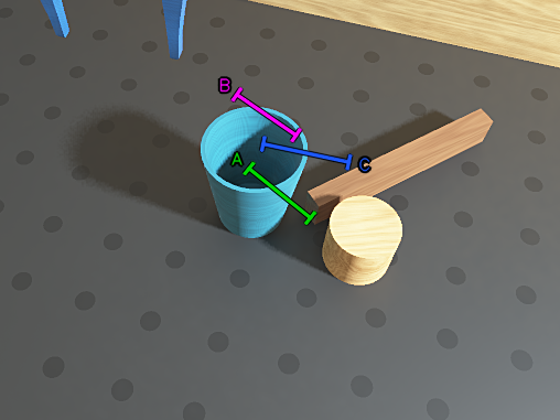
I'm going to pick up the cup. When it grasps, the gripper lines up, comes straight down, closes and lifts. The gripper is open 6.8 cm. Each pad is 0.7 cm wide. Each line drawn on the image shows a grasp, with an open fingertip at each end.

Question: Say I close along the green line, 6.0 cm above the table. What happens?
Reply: It's held firmly, and lifts cleanly.
